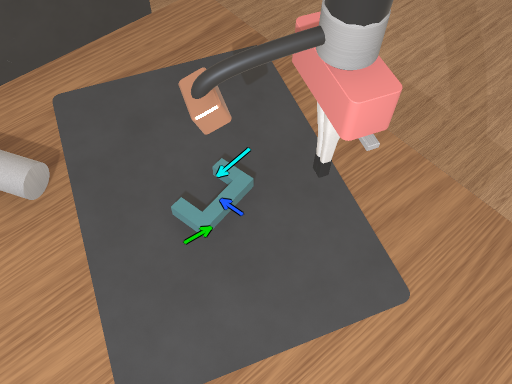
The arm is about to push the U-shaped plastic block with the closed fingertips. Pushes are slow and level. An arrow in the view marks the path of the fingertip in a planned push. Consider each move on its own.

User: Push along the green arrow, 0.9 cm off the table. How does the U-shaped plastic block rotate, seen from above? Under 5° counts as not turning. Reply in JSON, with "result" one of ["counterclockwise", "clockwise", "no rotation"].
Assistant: {"result": "counterclockwise"}

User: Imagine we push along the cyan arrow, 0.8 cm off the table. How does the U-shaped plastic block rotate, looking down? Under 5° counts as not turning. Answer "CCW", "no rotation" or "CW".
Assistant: CCW
